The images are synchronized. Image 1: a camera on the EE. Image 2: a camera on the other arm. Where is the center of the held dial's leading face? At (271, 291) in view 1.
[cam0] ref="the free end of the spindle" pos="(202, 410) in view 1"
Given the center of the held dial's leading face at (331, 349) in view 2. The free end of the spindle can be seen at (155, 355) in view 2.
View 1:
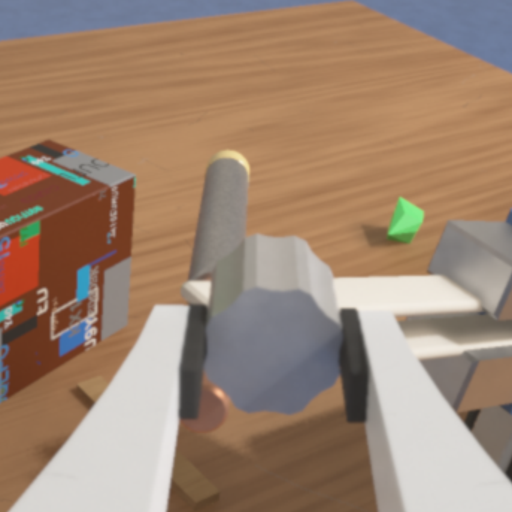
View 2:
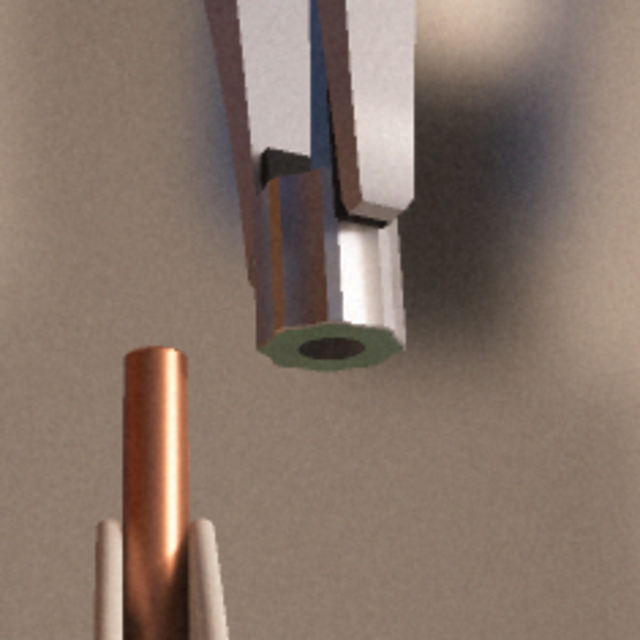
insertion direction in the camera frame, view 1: [-0.04, -0.24, 0.97]
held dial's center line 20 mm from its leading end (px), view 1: (273, 350)
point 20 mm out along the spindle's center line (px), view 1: (194, 482)
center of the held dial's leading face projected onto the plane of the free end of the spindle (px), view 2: (331, 350)
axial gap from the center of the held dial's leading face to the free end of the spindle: 0.2 mm
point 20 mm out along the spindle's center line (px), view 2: (155, 211)
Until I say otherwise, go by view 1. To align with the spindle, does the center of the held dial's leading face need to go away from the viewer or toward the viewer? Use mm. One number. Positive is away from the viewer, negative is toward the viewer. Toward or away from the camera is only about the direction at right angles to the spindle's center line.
19.6
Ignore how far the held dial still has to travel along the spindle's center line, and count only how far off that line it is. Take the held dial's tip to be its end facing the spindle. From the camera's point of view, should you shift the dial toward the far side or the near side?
The far side
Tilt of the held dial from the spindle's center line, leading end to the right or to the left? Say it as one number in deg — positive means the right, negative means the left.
0
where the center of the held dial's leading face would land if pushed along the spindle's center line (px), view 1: (271, 290)
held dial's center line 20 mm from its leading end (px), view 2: (323, 203)
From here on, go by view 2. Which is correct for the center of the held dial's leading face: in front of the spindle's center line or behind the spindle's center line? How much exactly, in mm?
in front, 0.9 mm
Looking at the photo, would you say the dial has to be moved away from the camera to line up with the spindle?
Yes
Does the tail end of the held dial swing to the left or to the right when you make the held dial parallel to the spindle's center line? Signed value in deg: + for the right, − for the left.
0
